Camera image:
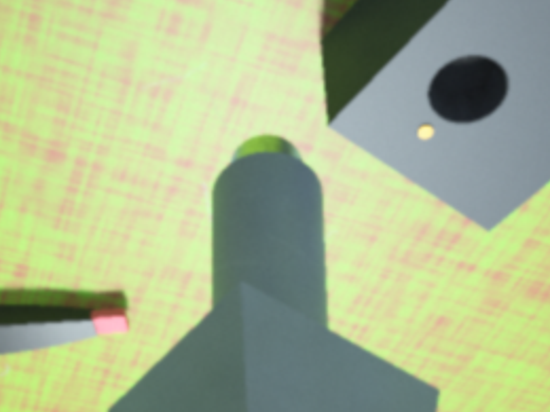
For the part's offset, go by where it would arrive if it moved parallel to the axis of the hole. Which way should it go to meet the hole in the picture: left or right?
Right
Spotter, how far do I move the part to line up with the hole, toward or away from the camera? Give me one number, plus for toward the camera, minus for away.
+3.3 mm
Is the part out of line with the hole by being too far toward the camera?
No
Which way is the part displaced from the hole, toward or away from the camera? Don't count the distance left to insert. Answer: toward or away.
away
